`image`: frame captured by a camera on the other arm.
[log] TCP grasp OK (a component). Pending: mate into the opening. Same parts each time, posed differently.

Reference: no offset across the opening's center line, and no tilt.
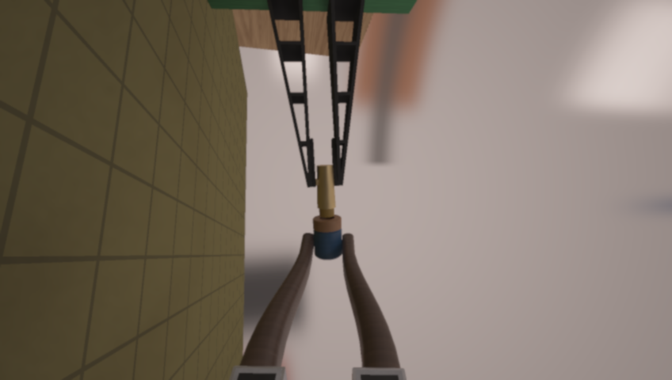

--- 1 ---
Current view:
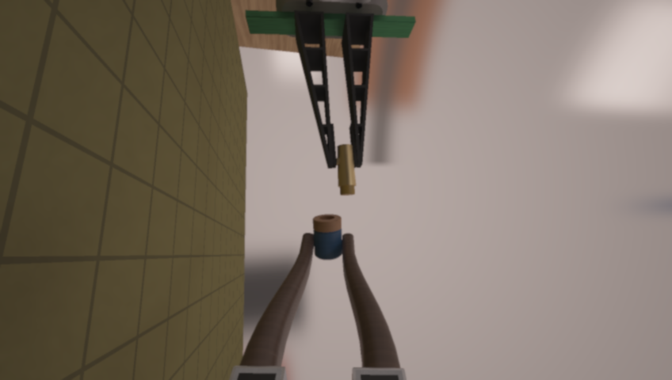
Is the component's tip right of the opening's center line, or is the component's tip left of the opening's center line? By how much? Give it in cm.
right, 1.3 cm

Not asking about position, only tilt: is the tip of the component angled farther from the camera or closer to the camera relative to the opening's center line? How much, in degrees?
closer, 16.8°
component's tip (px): [347, 194]
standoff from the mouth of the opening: 1.3 cm

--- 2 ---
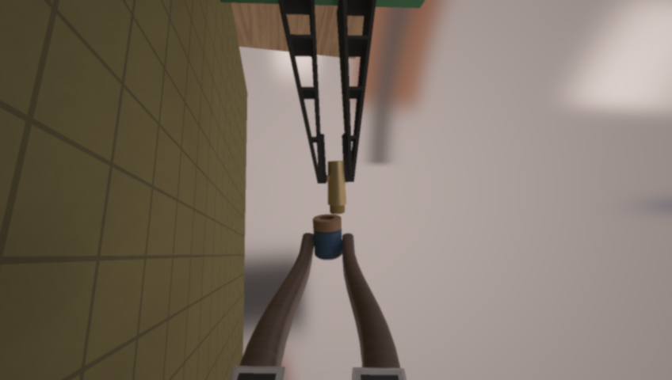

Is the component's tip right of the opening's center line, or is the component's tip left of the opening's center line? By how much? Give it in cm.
right, 0.6 cm

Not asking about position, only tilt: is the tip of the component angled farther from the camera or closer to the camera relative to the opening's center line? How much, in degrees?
0.0°
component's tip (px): [337, 212]
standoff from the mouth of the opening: 0.4 cm

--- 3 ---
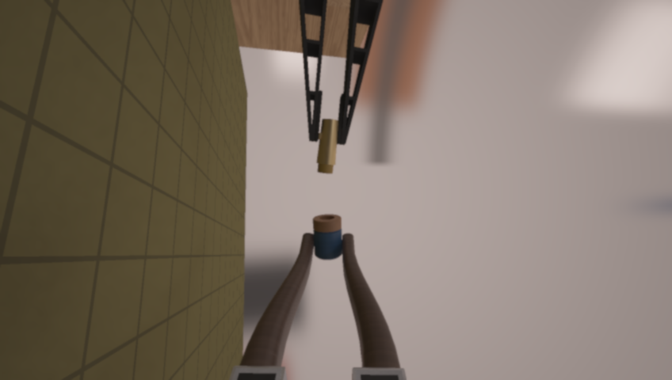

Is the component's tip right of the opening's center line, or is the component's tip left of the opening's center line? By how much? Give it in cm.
0.0 cm

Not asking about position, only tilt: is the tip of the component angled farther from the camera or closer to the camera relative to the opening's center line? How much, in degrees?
closer, 1.2°
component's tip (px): [324, 172]
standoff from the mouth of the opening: 2.7 cm

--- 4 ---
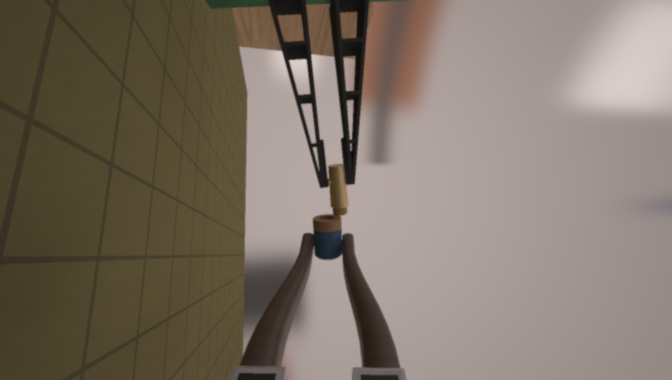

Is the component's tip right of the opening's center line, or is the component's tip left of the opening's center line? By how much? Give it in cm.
right, 0.8 cm

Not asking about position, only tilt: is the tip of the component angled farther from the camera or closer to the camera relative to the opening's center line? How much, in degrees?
farther, 5.3°
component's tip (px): [340, 213]
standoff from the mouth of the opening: 0.1 cm

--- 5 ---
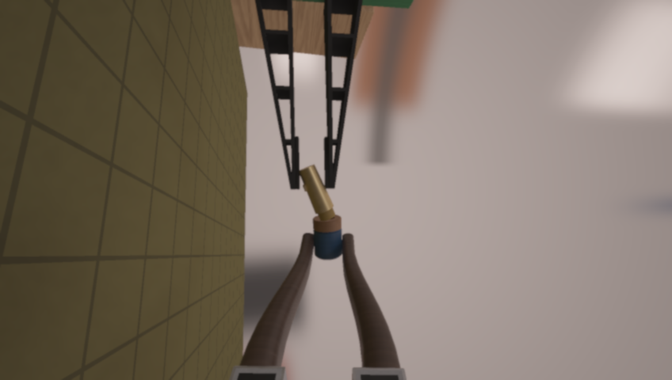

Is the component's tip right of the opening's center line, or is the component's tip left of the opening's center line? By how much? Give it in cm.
right, 0.1 cm

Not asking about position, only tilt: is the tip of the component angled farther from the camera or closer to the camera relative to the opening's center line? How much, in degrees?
farther, 1.4°
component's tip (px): [328, 217]
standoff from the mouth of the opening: 0.3 cm

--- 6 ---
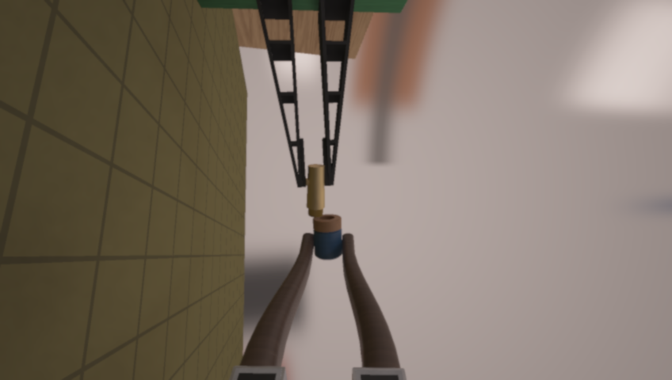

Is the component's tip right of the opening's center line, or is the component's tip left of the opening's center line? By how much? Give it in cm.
left, 0.7 cm

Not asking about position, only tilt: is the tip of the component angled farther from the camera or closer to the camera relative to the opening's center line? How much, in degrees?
farther, 7.7°
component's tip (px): [315, 214]
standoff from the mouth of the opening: 0.2 cm
